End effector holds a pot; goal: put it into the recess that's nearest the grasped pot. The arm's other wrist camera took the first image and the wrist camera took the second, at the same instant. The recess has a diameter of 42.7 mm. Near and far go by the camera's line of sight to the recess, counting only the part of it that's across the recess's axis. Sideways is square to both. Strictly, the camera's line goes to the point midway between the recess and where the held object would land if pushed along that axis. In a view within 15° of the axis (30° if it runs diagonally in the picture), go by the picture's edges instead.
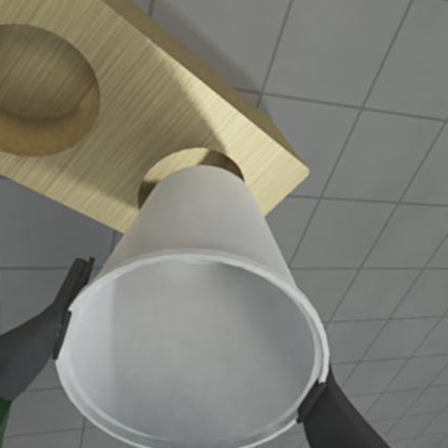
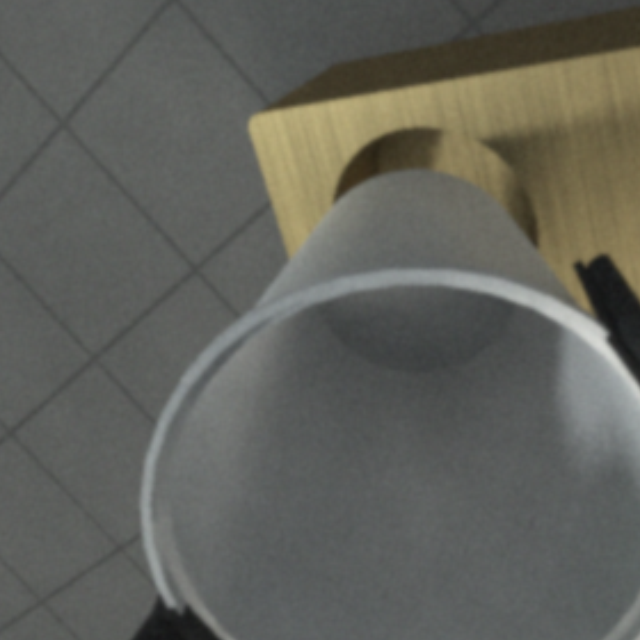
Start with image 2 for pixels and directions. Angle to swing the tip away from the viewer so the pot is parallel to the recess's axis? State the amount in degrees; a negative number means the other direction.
-14

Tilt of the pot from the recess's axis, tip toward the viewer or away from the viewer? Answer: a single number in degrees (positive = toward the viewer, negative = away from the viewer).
-14

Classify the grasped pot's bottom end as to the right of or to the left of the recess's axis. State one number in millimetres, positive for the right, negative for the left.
3

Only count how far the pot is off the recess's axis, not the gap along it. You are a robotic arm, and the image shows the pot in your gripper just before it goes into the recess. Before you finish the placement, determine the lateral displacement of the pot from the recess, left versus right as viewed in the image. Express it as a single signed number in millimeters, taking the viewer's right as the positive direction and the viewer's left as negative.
+3 mm

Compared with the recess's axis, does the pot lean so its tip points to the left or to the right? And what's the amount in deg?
12° left

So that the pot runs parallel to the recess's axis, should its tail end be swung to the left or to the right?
Left
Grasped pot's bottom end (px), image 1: (202, 217)
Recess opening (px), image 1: (192, 196)
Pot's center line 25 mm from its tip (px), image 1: (199, 256)
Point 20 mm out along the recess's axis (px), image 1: (204, 229)
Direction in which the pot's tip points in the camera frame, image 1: [0.00, -0.44, 0.90]
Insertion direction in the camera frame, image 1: [-0.25, -0.60, 0.76]
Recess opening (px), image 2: (431, 229)
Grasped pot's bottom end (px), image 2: (417, 275)
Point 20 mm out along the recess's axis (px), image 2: (399, 274)
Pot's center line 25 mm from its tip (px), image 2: (417, 337)
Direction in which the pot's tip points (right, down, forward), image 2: [0.00, -0.28, 0.96]
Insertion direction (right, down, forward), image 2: [0.31, -0.36, 0.88]
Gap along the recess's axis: 17 mm
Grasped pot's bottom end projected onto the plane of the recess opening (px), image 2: (443, 236)
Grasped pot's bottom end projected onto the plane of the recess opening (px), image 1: (192, 190)
